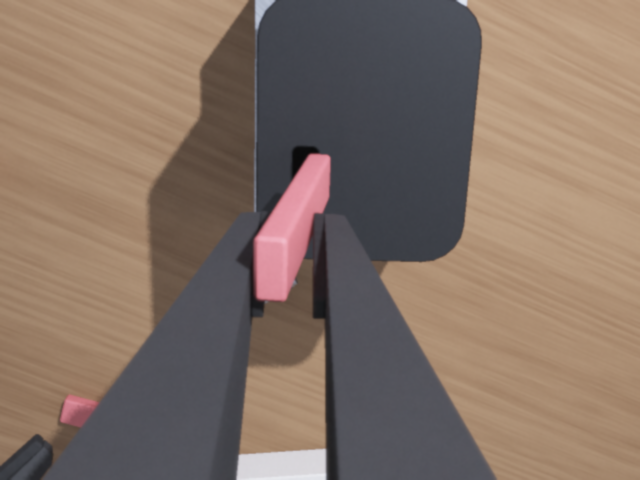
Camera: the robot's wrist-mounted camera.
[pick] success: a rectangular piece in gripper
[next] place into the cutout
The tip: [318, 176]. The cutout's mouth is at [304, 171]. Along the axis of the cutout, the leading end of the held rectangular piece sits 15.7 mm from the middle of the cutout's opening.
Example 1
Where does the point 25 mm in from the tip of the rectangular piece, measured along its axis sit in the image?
[304, 204]

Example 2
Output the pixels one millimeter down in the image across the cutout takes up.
3.7

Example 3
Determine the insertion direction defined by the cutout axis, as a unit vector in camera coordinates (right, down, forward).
[-0.01, -0.32, 0.95]

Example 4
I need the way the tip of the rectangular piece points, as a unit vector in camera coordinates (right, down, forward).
[0.12, -0.31, 0.94]

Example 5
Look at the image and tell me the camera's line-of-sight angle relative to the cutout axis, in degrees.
14

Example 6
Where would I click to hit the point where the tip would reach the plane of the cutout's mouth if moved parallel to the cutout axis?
[317, 162]

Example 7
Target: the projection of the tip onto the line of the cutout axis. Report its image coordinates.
[304, 186]

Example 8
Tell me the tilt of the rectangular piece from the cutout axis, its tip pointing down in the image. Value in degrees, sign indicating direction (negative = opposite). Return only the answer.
0

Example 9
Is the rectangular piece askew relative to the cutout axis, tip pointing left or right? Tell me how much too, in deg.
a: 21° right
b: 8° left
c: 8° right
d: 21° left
c

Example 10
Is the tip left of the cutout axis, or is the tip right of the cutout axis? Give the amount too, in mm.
3.4 mm right

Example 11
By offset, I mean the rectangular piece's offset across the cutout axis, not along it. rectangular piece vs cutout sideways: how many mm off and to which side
3.4 mm, right

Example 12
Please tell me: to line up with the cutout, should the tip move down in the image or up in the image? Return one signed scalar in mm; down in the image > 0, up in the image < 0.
2.3
